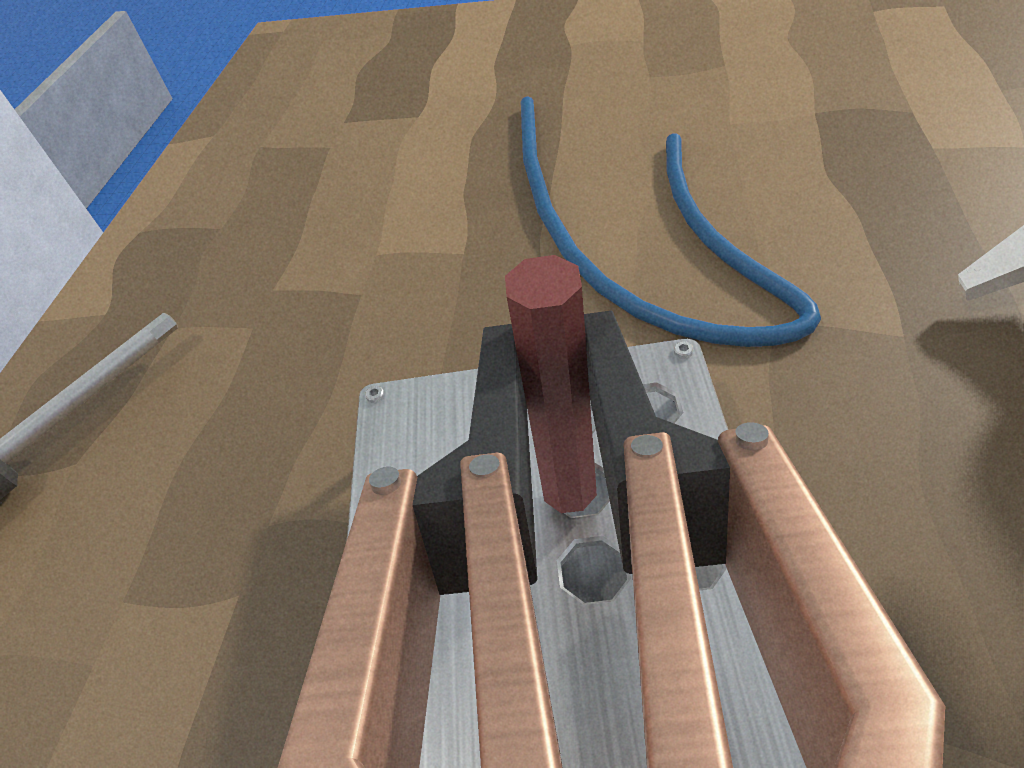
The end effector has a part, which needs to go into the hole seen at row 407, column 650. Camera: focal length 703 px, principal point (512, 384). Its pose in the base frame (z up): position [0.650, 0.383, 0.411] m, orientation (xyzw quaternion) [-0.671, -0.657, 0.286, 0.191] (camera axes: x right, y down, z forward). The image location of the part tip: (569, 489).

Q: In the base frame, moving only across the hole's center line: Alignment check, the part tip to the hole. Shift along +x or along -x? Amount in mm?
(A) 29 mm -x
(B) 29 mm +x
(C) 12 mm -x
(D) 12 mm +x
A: A
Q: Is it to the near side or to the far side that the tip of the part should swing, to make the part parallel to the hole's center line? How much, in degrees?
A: 0 degrees
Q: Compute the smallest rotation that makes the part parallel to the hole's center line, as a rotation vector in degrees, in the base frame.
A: [0, 0, 0]
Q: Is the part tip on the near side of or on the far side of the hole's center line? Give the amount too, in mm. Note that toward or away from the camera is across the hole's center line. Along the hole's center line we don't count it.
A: 29 mm to the near side
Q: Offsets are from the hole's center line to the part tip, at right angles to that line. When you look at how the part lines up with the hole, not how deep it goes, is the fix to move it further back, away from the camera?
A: Yes
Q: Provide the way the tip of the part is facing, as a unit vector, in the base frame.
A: [0.00, 0.00, -1.00]
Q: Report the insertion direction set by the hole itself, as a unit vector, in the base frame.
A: [0.00, 0.00, -1.00]
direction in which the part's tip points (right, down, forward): [0.13, 0.63, 0.76]
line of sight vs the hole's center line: 37 degrees
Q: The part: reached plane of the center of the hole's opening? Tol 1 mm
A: no
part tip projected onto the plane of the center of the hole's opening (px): (570, 497)
